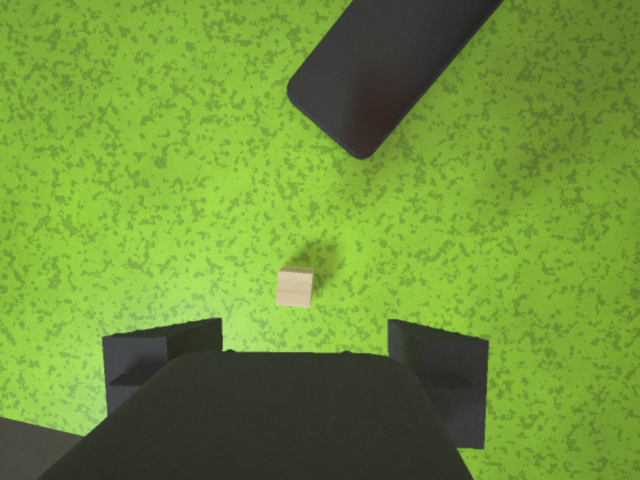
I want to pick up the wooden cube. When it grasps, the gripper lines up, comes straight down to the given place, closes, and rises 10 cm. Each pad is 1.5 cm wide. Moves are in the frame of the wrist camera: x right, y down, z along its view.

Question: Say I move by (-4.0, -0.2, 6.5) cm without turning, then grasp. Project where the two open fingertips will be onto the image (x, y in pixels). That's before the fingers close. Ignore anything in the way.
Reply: (198, 298) and (307, 299)

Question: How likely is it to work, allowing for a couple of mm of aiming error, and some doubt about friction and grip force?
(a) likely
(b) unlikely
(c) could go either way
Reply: b

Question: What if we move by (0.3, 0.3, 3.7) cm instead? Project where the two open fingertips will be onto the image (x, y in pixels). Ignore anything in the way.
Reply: (249, 316) and (377, 317)

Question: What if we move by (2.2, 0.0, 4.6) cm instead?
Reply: (282, 308) and (404, 309)

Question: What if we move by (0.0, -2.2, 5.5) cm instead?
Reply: (251, 272) and (367, 272)

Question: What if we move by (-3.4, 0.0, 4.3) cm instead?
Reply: (193, 310) and (316, 310)

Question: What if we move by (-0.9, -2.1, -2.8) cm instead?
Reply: (173, 303) and (382, 304)

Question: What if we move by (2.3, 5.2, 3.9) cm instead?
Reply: (281, 395) and (408, 398)

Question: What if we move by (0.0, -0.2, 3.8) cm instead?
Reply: (244, 308) and (372, 309)
